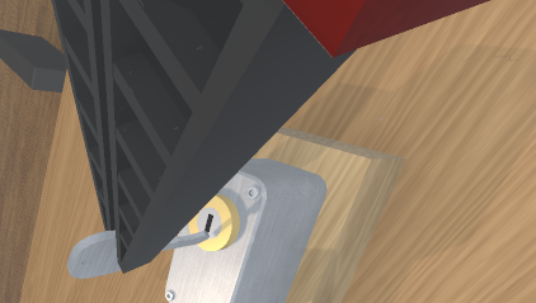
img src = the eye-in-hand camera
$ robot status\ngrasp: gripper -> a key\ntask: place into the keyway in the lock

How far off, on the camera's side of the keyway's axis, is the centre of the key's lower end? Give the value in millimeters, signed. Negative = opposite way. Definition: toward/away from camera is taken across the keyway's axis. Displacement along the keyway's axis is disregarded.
1.0
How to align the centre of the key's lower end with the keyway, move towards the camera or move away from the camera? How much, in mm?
away, 1.0 mm
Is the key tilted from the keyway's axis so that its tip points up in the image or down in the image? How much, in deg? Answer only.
up, 1 degree
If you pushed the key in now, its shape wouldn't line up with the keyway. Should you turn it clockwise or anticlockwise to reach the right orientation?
Turn it anticlockwise.
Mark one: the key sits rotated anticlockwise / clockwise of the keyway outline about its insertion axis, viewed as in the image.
clockwise
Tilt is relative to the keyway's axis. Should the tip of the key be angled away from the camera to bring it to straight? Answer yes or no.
yes
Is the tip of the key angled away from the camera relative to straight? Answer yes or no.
no
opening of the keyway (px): (208, 223)
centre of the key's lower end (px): (207, 235)
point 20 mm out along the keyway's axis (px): (173, 228)
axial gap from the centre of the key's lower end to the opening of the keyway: 3.1 mm
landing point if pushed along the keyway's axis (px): (212, 234)
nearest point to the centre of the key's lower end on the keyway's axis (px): (203, 223)
